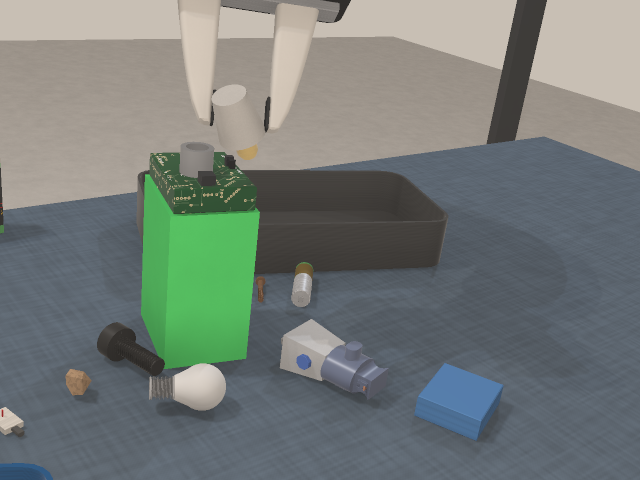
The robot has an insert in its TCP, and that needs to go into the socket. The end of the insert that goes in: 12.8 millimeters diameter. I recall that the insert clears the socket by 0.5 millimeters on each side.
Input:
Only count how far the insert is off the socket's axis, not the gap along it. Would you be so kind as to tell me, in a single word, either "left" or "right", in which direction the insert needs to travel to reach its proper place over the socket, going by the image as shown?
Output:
left
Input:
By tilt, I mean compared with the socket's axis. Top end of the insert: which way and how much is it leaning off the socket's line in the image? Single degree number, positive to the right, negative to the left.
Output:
-19°
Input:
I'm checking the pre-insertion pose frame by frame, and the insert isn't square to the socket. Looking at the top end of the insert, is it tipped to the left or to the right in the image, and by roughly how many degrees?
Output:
To the left, about 19°
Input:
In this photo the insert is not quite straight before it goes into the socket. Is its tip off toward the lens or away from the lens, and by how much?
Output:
Away from the lens, 20°
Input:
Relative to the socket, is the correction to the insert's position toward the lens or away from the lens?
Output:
Away from the lens
